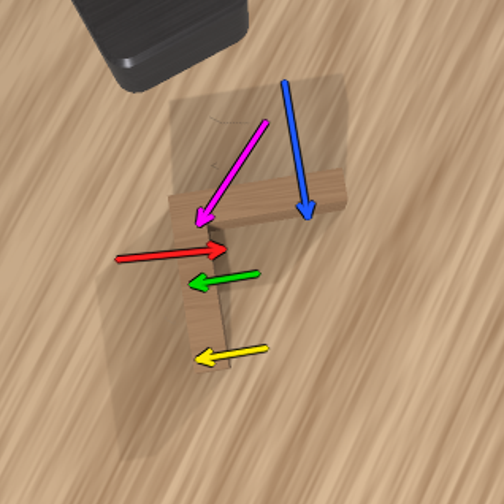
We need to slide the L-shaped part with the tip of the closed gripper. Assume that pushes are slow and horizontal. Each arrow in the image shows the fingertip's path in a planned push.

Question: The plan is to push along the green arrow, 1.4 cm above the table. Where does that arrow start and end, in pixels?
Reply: From (257, 273) to (192, 284)

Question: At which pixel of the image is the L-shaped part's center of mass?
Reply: (233, 246)

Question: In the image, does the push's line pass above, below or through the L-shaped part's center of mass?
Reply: Below it

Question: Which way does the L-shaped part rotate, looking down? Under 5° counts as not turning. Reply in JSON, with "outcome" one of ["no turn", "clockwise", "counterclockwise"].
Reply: {"outcome": "clockwise"}
